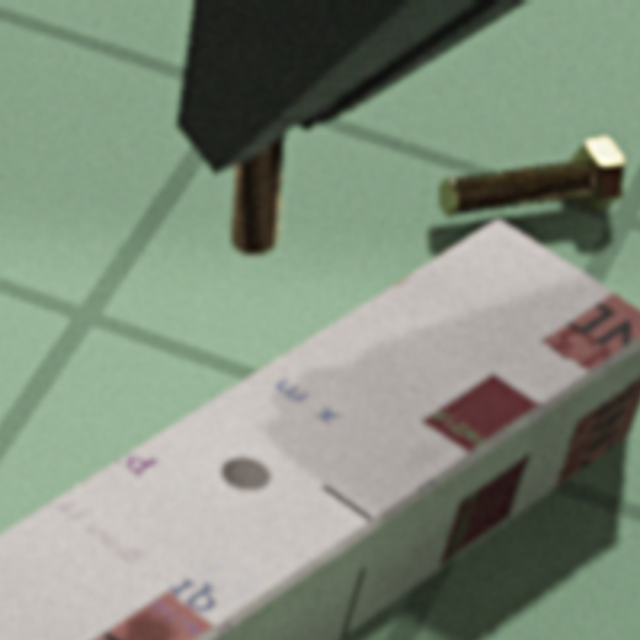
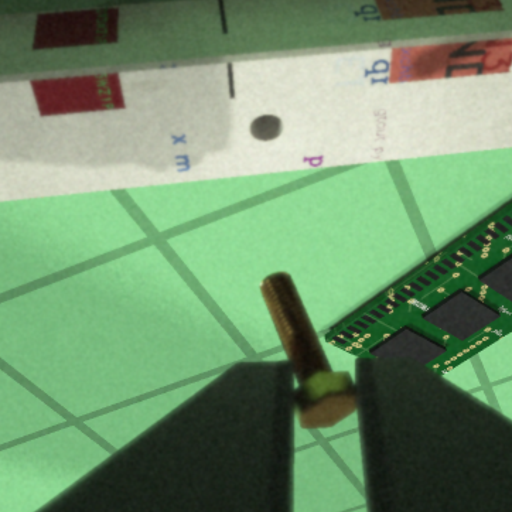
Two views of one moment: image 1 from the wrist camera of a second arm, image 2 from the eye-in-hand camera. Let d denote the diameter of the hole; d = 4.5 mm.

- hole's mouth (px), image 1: [245, 474]
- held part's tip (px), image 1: [254, 240]
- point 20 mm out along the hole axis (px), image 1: [290, 293]
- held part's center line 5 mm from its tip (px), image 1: [257, 197]
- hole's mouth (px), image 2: [266, 127]
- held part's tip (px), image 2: [275, 282]
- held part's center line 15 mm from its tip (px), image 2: [320, 388]
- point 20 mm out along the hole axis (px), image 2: [287, 241]
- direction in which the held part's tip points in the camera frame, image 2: [-0.35, -0.67, 0.65]
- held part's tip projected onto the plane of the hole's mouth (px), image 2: [255, 161]
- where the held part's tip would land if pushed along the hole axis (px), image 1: [209, 431]
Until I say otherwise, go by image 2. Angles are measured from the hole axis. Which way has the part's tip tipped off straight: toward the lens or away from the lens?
Toward the lens, by 2°.
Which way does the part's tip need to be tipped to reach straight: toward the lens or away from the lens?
Away from the lens, by 2°.
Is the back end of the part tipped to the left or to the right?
right
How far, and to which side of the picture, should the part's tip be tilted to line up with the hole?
11° to the right
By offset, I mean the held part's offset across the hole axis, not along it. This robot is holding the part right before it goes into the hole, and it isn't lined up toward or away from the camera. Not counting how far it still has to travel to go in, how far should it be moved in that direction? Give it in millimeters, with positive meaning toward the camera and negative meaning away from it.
+5.5 mm
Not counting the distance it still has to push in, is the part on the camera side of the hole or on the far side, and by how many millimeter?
On the far side, 5.5 mm.
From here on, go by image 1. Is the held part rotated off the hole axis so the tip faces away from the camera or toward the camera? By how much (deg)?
away, 9 deg
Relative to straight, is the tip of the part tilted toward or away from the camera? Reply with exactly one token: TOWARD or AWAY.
AWAY
